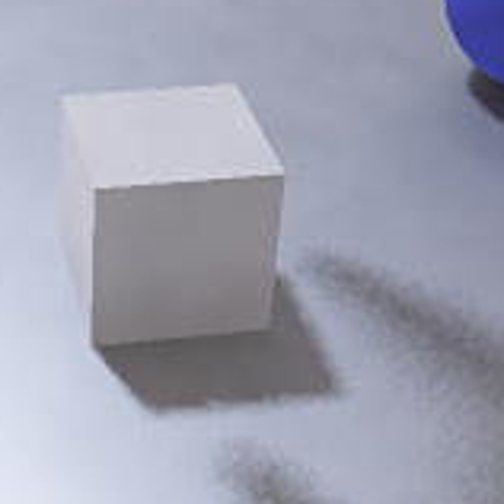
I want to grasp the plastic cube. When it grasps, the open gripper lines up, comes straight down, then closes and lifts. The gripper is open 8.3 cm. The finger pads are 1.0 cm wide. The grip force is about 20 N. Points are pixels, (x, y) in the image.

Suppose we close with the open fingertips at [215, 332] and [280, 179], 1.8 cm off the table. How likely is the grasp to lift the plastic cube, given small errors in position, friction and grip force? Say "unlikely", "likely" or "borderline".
unlikely
